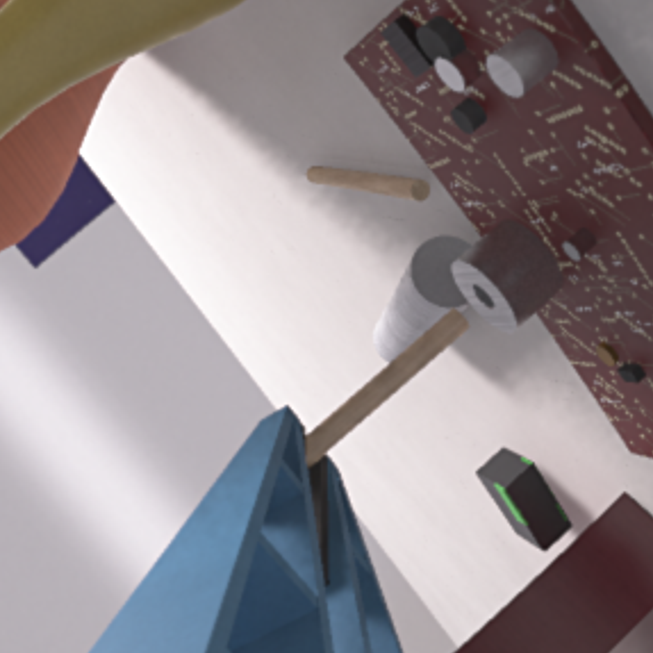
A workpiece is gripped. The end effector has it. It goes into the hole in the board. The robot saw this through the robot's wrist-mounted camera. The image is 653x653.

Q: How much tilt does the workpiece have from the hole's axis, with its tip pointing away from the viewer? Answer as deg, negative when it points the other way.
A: 0

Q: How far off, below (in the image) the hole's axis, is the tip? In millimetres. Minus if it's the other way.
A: 0.1

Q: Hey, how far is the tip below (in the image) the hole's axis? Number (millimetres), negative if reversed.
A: 0.1

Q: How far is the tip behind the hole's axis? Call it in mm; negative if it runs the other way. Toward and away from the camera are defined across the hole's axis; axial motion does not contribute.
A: -0.3
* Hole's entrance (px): (483, 297)
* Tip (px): (460, 318)
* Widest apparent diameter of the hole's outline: 31 px
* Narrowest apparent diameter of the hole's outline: 10 px
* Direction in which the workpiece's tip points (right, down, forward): [0.76, -0.65, 0.08]
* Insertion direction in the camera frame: [0.76, -0.65, 0.07]

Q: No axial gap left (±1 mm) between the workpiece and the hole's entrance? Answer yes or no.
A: No
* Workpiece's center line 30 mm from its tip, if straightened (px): (341, 423)
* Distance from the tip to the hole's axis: 0.4 mm
